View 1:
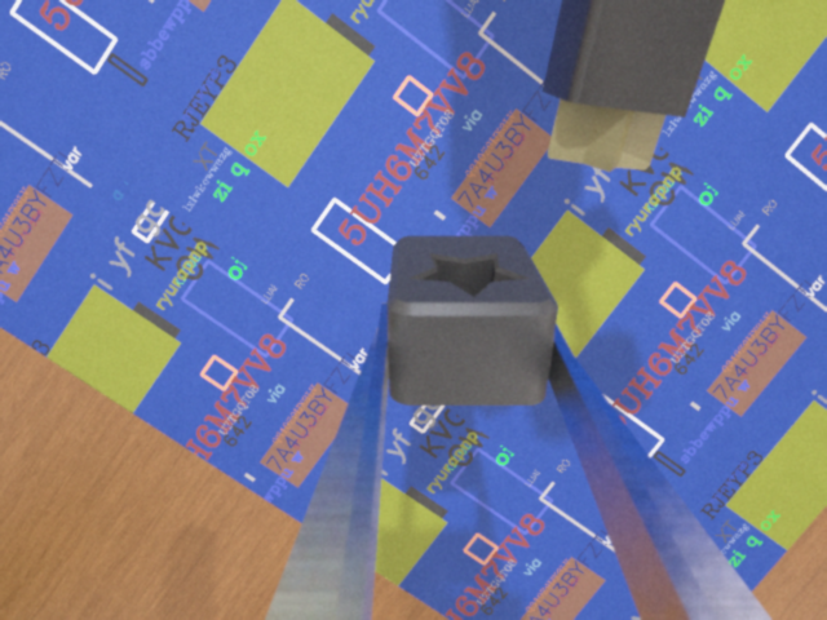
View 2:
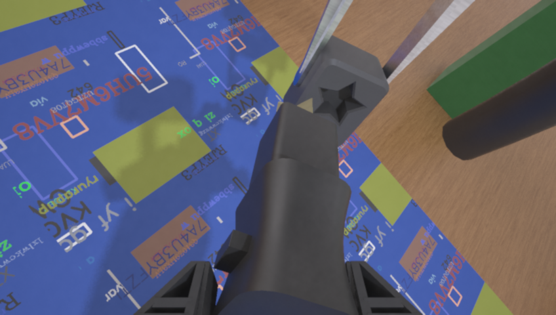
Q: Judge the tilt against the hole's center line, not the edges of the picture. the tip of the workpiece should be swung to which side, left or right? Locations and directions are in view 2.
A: left
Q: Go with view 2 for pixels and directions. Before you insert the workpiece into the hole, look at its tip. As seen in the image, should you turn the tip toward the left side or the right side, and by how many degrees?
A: The left side, 5 degrees
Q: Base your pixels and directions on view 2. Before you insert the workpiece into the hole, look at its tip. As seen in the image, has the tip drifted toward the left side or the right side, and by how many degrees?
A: The right side, 5 degrees
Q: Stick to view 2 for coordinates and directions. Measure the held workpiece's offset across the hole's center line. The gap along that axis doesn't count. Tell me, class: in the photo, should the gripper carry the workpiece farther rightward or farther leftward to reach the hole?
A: It should carry it farther rightward.
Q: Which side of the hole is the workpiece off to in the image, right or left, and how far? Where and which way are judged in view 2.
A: Left, 19 mm
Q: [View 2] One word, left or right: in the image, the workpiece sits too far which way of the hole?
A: left
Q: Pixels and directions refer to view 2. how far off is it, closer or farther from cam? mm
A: closer, 18 mm
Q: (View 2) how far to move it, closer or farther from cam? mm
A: farther, 18 mm
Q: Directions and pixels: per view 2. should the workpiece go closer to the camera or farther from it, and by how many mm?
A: farther from the camera, 18 mm
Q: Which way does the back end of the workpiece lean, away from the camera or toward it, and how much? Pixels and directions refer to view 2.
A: Toward the camera, 5 degrees.
